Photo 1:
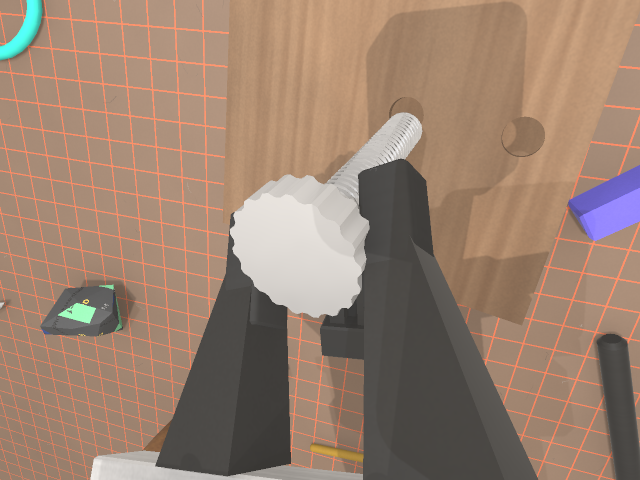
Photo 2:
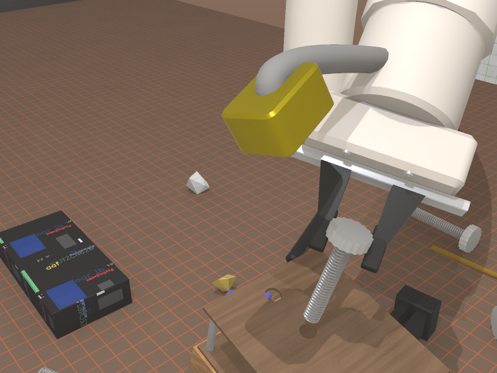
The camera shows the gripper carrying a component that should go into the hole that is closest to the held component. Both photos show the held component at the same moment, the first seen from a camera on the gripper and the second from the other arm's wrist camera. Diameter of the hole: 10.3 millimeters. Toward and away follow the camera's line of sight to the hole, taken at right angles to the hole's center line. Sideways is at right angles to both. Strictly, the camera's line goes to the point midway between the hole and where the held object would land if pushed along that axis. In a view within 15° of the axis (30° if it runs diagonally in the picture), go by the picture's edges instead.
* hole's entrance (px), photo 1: [405, 115]
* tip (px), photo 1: [404, 129]
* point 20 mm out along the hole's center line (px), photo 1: [382, 121]
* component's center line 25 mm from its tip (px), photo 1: [372, 166]
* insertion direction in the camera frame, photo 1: [0.46, -0.30, 0.84]
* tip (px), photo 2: [311, 317]
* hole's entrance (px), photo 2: [308, 331]
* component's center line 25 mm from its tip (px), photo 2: [326, 284]
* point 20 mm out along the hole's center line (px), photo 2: [315, 310]
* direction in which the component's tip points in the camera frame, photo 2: [-0.28, 0.84, 0.47]
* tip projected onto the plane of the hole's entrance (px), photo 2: [308, 325]
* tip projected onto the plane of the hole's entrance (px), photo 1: [413, 126]
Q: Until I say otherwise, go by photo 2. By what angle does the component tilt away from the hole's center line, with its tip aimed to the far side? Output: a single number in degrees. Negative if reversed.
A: -12.8
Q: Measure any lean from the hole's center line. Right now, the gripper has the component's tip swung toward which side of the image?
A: Left
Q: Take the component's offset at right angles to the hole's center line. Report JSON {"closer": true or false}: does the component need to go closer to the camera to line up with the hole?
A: {"closer": true}
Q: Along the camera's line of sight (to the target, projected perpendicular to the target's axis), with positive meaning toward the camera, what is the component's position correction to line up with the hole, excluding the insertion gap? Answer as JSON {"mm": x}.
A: {"mm": 3.7}
